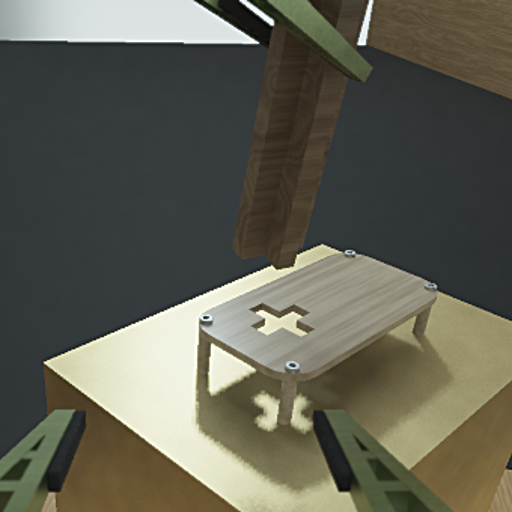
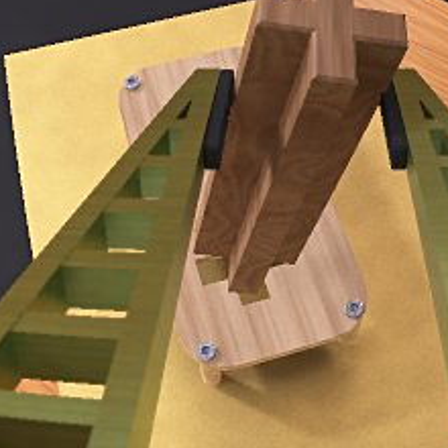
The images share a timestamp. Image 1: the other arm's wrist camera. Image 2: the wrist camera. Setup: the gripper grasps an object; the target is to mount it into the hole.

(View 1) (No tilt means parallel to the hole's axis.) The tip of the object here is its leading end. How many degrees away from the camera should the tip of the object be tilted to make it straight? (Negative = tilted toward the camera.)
-9.7°
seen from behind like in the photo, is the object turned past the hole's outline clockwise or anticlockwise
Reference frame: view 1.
clockwise
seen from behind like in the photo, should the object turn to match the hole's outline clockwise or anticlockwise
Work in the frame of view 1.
anticlockwise
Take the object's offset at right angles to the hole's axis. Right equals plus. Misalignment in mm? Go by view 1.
-7.8 mm
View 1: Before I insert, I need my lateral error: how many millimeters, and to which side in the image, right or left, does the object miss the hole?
7.8 mm, left
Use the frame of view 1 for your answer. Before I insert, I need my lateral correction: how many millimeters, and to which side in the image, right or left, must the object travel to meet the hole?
7.8 mm, right
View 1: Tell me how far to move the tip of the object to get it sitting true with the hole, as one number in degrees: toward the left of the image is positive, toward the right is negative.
-5.4°
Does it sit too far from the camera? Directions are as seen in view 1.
No.
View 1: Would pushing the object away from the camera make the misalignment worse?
No
